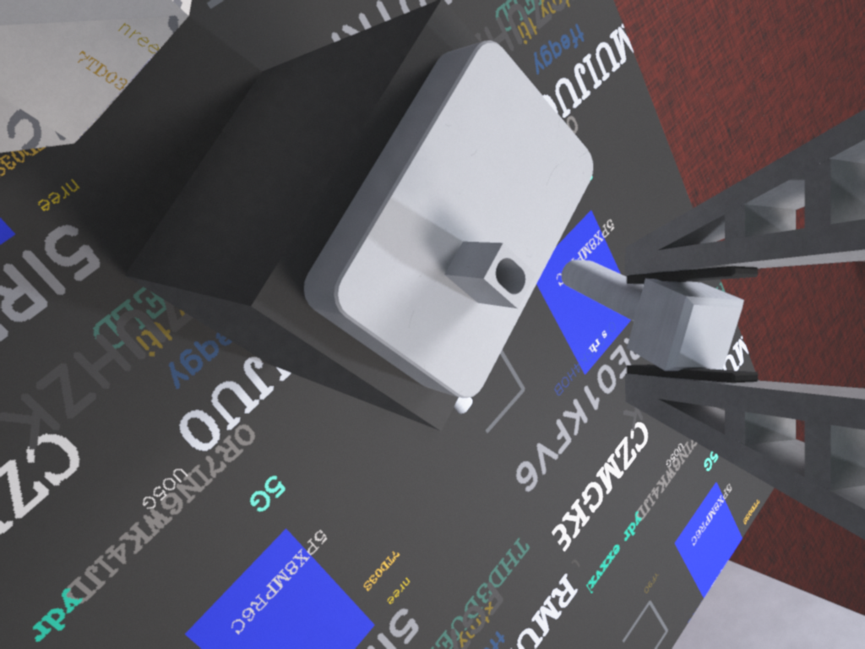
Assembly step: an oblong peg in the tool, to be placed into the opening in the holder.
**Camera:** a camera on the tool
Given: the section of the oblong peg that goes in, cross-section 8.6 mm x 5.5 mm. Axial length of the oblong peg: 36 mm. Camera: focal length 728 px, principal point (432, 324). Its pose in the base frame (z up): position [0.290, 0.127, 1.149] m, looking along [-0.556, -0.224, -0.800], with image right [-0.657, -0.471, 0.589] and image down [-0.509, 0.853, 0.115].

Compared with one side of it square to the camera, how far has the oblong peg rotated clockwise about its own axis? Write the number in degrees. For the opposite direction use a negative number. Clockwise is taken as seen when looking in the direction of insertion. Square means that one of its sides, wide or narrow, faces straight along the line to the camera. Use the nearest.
-17
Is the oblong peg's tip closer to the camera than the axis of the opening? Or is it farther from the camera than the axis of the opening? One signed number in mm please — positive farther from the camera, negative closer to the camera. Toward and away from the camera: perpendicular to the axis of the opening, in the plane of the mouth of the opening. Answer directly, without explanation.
-1
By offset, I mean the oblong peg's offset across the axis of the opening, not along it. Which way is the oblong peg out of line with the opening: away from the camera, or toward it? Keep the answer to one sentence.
It is out of line toward the camera.
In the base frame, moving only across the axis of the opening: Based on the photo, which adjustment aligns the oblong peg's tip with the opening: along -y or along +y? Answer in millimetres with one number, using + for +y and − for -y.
1
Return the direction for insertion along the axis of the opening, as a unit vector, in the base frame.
[0.00, 0.00, -1.00]
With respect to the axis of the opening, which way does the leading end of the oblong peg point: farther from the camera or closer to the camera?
farther
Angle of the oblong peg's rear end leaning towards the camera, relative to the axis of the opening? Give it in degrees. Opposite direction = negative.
11
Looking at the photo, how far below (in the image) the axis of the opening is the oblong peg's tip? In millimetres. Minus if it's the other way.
-2
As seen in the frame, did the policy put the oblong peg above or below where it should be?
Above
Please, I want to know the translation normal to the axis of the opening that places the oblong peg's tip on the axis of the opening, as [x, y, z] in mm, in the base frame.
[-1.9, 1.1, 0.0]
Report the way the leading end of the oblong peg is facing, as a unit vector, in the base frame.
[-0.04, -0.29, -0.96]
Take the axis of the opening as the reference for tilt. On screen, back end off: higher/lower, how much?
Lower, 14°
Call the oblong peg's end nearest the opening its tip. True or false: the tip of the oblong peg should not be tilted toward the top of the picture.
True
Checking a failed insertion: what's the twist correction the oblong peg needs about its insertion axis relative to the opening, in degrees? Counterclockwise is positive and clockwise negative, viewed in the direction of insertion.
-31°
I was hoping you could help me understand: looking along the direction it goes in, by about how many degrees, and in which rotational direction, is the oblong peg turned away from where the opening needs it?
31° counterclockwise
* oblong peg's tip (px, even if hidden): (578, 273)
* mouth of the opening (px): (510, 276)
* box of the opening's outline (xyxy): [495, 257, 525, 294]
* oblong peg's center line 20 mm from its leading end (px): (643, 305)
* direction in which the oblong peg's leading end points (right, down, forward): [-0.40, -0.34, 0.85]
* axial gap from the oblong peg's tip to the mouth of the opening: 21 mm
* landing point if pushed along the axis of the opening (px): (507, 267)
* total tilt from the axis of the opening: 17°
